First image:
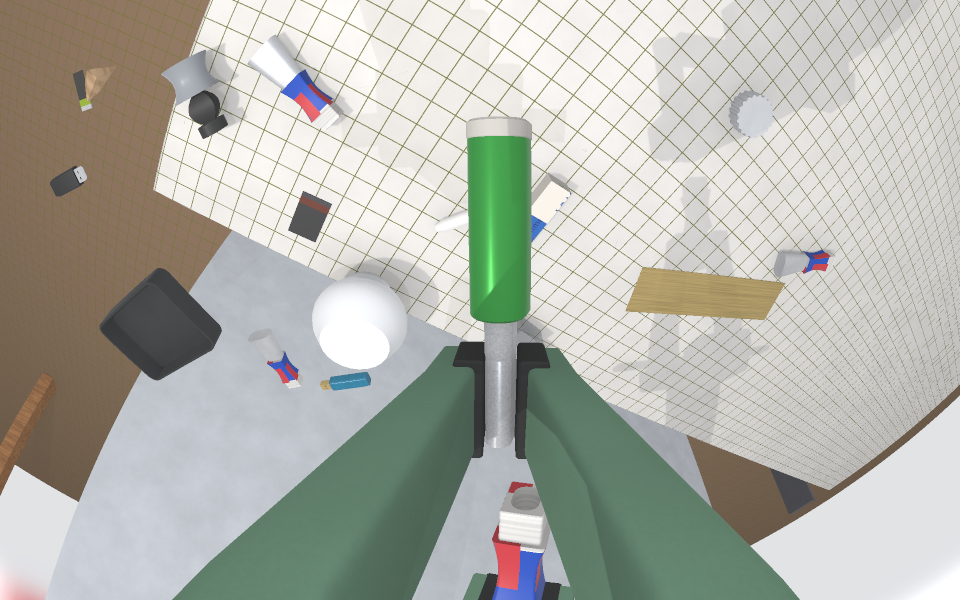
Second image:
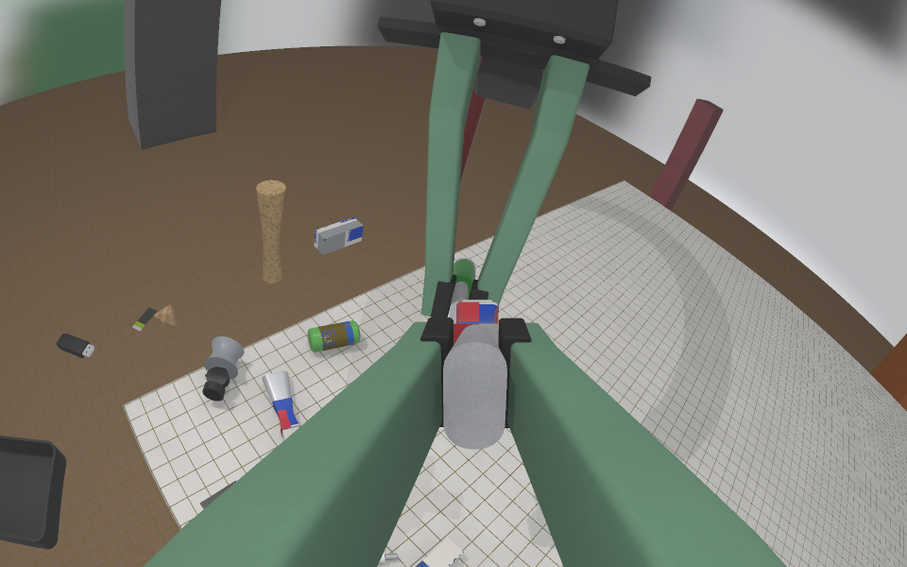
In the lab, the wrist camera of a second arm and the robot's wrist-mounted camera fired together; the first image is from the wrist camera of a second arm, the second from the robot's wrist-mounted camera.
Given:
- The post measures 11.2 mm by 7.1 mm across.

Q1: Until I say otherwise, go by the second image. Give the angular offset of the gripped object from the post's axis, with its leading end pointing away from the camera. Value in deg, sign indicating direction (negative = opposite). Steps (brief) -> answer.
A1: If it were straight, the gripped object would be seen about 20° from end-on
It's seen about 14° from end-on
Its tail end leans 20 - 14 = 6° closer to the camera, so its leading end points farther from the camera
So: 6

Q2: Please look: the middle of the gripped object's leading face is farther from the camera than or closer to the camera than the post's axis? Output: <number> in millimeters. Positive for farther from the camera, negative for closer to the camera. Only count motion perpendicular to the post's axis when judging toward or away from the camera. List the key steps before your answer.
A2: The second image: leading end at (477, 320), post at (457, 314)
The first image: leading end at (526, 498), post at (500, 437)
Let g be the gap along the axis, d the offset away from the second image's camera, and s the offset to the right in the second image
s ≈ 8.2 mm
In the second image it looks 1.2 mm out along the axis: 0.33 g + 0.94 d - 0.06 s = 1.2
In the first image it looks 17.7 mm out along the axis: 0.84 g - 0.53 d + 0.08 s = 17.7
Solving: g = 17.5 mm, d = -4.4 mm
So: -4.4

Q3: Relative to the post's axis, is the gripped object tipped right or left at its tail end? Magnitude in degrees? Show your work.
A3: Leading end at (477, 320)
50 mm back along its center line: (475, 364)
If it were straight, that would be at (476, 379)
The difference has a component of 2.1 px left
At about 3.57 px/mm, that's 2.1 / 3.57 = 0.6 mm
Its tail end leans asin(0.6 / 50) = 1° that way, so its leading end points right
So: left, 1°

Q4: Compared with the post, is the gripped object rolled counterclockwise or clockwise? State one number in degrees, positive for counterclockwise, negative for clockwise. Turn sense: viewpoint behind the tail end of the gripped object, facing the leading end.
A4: -1
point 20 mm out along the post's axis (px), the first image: (500, 493)
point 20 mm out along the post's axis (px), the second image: (455, 330)
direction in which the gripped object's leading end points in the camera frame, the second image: [0.06, -0.16, 0.99]
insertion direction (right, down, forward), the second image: [0.05, -0.25, 0.97]
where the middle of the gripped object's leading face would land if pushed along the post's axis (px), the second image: (477, 306)
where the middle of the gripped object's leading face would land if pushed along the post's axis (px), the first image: (528, 447)

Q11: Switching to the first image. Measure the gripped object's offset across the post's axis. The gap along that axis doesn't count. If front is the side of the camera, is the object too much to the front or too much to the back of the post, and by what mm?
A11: Too much to the front, 5.1 mm.
